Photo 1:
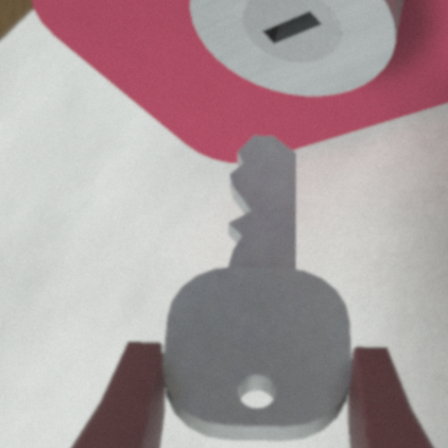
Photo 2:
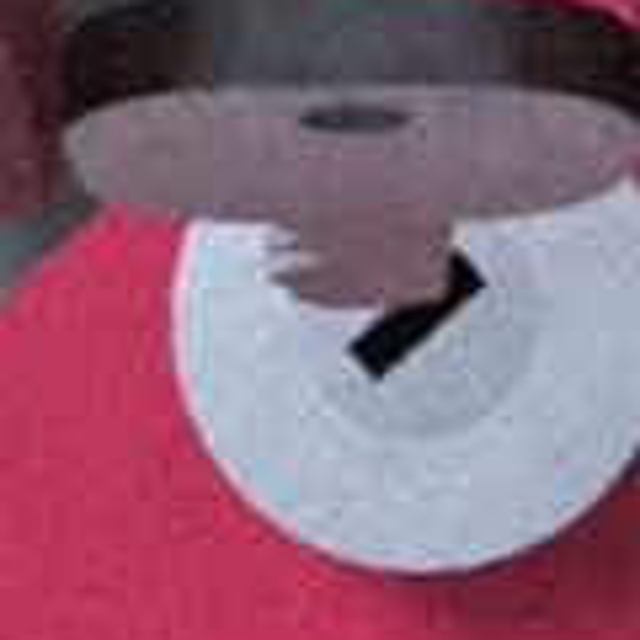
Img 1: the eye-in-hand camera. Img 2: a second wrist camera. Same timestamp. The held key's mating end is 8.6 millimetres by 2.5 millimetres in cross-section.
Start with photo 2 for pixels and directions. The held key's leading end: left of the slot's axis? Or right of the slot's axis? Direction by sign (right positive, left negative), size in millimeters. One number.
0.3

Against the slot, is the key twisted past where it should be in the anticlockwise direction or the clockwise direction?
clockwise

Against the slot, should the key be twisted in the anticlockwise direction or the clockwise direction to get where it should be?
anticlockwise

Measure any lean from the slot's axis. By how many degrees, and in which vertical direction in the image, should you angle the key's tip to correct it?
9° up

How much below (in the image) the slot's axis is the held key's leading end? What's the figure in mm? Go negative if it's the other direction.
-1.1

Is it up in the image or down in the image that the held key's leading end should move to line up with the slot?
Down

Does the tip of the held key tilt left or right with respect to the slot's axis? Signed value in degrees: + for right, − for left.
-11
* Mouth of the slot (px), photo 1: (291, 27)
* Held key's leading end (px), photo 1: (263, 142)
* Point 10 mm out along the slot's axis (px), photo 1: (277, 81)
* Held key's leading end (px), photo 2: (354, 285)
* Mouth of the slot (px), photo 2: (417, 315)
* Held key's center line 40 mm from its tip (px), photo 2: (352, 58)
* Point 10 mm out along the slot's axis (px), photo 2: (387, 311)
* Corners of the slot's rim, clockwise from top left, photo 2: (345, 347), (457, 246), (489, 283), (377, 384)
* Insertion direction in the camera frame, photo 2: [0.18, 0.08, 0.98]
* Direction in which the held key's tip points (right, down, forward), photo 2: [-0.01, 0.23, 0.97]
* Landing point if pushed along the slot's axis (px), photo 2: (422, 297)
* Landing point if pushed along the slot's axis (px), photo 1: (294, 22)

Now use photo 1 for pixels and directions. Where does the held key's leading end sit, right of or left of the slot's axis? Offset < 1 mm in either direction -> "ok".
ok
